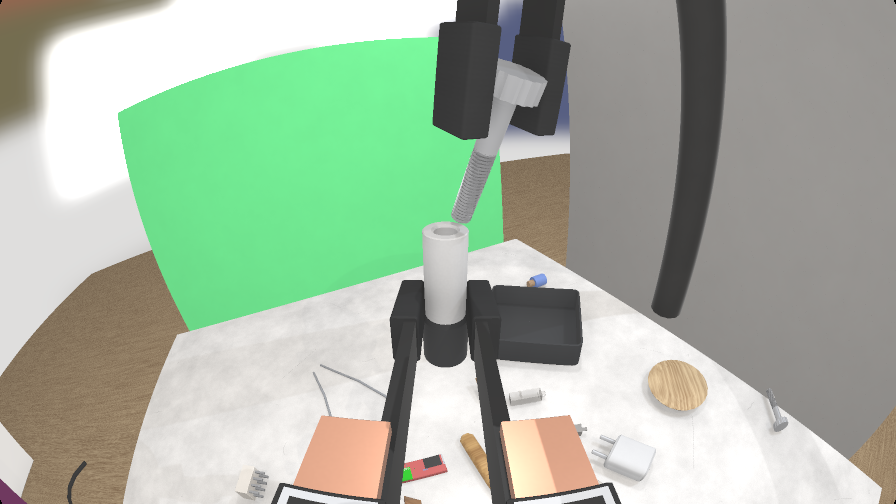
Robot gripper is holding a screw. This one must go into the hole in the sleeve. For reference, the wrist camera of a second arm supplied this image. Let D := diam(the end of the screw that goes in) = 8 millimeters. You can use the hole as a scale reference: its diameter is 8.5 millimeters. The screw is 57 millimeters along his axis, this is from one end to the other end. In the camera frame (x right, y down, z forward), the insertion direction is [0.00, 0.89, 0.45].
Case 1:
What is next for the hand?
Tilt the screw's tail end 14° to the left and 21° further from the camera, pivoting on its leading end. Move the screw 5.5 mm to the left and 8.5 mm nearer to the camera. Then push it straight in.
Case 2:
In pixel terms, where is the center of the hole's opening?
[445, 229]
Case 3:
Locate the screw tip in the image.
[460, 216]
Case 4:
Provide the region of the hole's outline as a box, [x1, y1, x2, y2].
[433, 225, 457, 234]
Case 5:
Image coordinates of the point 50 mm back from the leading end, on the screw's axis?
[506, 92]
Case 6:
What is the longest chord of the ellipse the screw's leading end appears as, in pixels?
20 px
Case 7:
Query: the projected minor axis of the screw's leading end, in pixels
13 px
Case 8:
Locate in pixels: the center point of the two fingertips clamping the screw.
[496, 128]
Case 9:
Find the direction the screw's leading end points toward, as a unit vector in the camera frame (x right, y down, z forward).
[-0.24, 0.65, 0.72]
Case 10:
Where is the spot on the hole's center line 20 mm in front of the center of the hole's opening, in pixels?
[445, 173]
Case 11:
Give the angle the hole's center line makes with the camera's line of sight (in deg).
67°
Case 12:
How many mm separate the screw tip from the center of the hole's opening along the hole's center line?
1.7 mm
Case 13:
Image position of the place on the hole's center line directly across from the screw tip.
[445, 225]
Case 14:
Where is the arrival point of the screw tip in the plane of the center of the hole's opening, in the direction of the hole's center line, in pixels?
[460, 221]
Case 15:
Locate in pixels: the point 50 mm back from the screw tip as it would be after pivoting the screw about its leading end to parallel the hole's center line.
[463, 79]
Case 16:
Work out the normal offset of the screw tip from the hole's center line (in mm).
10.1 mm
